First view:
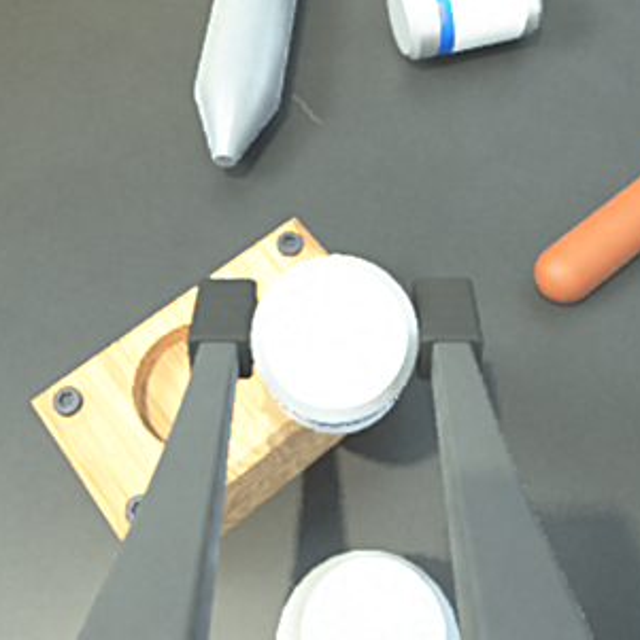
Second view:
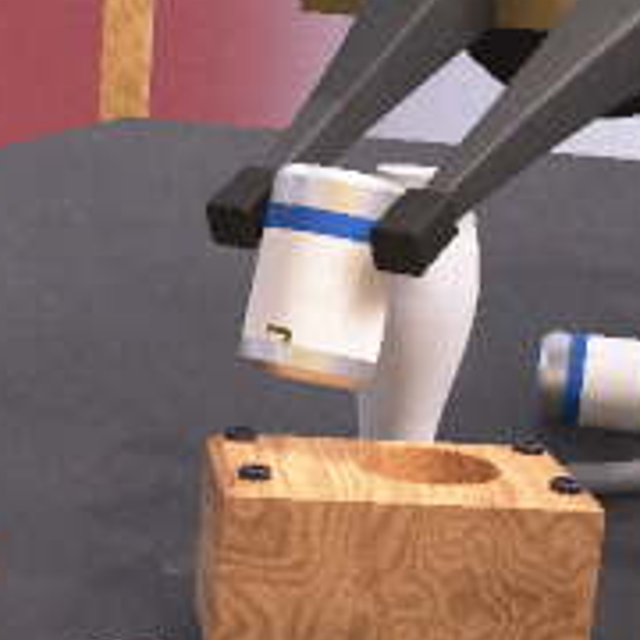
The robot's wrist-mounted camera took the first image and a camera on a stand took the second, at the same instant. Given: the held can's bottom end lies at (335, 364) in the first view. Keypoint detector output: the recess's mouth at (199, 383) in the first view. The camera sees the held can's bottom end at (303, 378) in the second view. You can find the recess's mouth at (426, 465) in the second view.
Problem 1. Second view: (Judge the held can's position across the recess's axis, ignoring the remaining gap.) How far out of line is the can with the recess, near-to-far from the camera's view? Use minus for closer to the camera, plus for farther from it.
+13 mm
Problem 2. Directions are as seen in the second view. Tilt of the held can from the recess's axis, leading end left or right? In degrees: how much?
left, 6°
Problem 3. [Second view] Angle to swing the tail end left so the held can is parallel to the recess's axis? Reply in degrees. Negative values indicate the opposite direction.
6
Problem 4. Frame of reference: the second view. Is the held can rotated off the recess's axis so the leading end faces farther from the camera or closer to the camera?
closer
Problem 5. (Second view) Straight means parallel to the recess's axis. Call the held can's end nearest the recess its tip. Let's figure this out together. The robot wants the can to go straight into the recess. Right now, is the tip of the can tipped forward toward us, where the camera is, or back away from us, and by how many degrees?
Forward toward us, 12 degrees.
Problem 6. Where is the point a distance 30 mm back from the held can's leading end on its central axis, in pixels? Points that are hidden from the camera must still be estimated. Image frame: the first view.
(335, 341)
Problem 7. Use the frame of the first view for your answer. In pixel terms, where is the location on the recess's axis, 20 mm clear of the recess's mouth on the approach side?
(185, 346)
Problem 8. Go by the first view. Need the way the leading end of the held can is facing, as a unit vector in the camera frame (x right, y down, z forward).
[0.00, 0.33, 0.94]
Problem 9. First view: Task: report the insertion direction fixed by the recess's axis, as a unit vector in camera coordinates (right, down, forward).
[0.00, 0.54, 0.84]
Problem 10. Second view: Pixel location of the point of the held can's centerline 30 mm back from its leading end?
(336, 217)
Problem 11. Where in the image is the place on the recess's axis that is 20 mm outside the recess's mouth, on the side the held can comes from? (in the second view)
(437, 354)
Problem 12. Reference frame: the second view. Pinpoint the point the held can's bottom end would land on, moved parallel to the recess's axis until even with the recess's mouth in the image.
(298, 436)
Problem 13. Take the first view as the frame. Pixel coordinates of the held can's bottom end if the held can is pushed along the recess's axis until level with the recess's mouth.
(335, 384)
